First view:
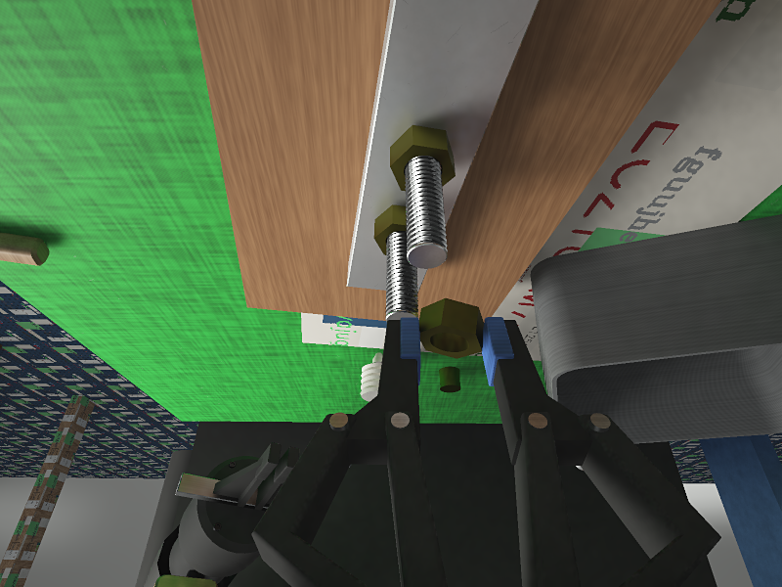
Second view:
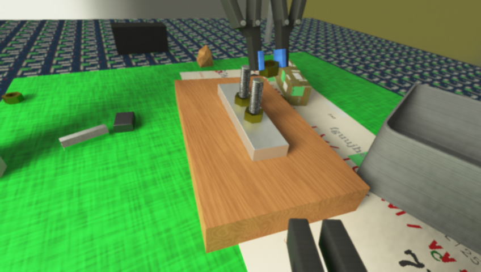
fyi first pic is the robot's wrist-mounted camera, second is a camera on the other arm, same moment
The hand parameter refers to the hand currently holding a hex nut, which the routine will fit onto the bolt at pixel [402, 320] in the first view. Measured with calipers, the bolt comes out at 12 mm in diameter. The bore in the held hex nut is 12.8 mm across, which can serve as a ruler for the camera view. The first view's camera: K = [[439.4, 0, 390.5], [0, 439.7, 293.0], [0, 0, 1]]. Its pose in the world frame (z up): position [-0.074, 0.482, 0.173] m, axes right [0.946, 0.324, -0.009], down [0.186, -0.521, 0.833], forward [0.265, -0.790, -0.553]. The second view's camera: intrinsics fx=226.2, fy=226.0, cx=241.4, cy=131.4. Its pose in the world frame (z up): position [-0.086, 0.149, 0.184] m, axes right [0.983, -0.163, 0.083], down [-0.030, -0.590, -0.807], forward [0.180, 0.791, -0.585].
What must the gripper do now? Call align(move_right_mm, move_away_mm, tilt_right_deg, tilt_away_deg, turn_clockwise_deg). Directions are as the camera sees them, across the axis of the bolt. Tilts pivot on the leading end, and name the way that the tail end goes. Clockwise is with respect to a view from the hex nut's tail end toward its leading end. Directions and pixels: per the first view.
align(-17.6, 5.2, 11, 1, 0)
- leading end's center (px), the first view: [453, 316]
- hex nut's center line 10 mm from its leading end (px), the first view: [449, 342]
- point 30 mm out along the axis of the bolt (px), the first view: [402, 403]
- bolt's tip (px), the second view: [258, 79]
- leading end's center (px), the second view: [269, 73]
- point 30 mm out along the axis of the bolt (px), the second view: [262, 48]
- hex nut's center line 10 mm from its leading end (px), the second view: [268, 64]
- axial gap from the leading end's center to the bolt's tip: 2.2 mm
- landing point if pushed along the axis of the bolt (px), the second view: [268, 75]
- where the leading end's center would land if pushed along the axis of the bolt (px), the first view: [452, 310]

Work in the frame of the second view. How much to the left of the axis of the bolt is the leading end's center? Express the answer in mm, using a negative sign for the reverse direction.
-9.8

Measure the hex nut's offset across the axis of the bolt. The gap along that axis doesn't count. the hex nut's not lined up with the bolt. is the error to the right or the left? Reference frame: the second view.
to the right
